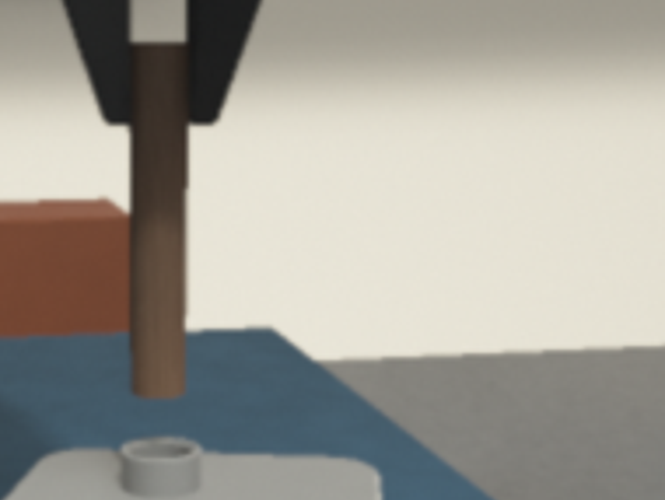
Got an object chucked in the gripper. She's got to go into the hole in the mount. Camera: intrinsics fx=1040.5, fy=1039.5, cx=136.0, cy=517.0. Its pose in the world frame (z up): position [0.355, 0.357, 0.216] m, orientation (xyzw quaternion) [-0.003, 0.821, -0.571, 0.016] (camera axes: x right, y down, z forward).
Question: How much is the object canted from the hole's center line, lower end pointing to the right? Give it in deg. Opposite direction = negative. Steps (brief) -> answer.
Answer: Lower end at (158, 391)
50 mm back along its center line: (158, 168)
If it were straight, that would be at (154, 167)
The difference has a component of 4.0 px to the right
At about 4.59 px/mm, that's 4.0 / 4.59 = 0.9 mm
Its top leans asin(0.9 / 50) = 1° that way, so its lower end points to the left
Final answer: -1
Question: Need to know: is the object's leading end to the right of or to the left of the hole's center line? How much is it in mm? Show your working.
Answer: Lower end at (158, 391), hole at (160, 448)
Gap along the axis ≈ 12.8 mm
Pushed straight in, it lands at (158, 443)
Its miss has a component of 1.7 px to the left
Scale that way ≈ 4.2 px/mm
Offset = 1.7 / 4.2 = 0.4 mm
Final answer: 0.4 mm left
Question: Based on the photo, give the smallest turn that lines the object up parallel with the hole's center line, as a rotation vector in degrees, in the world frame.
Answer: [3, 1, 0]
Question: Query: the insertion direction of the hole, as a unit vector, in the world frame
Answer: [0.00, 0.00, -1.00]
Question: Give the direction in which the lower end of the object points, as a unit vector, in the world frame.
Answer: [0.02, -0.06, -1.00]
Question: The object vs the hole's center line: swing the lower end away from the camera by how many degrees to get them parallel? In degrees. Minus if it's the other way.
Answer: -3
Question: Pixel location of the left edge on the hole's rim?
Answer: (129, 448)
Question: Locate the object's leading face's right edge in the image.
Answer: (185, 391)
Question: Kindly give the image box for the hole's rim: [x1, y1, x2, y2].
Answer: [130, 439, 191, 457]
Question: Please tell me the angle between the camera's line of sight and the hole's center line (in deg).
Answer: 73
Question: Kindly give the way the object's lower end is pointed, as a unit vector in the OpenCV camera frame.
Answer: [0.01, 0.92, 0.40]
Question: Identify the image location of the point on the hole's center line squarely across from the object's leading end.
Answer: (159, 395)
